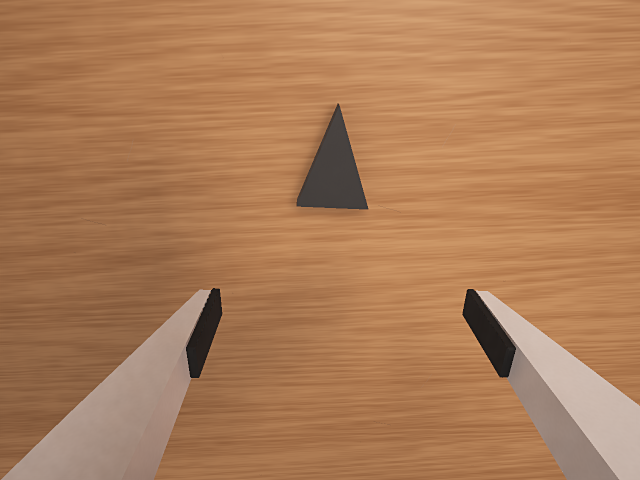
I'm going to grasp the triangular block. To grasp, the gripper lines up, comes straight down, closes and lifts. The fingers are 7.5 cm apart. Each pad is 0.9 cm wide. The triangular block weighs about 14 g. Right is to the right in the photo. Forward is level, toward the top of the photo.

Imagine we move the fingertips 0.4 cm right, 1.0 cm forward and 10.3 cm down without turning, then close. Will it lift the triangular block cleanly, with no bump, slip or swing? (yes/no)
no

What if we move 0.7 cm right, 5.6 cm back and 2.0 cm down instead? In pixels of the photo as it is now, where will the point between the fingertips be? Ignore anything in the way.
(352, 390)

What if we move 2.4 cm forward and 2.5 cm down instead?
(340, 200)

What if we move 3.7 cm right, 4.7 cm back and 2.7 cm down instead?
(423, 359)

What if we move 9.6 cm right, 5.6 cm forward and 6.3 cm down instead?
(575, 94)

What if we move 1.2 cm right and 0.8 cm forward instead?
(384, 279)

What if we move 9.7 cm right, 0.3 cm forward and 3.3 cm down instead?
(588, 244)

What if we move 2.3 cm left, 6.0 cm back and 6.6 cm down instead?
(288, 330)
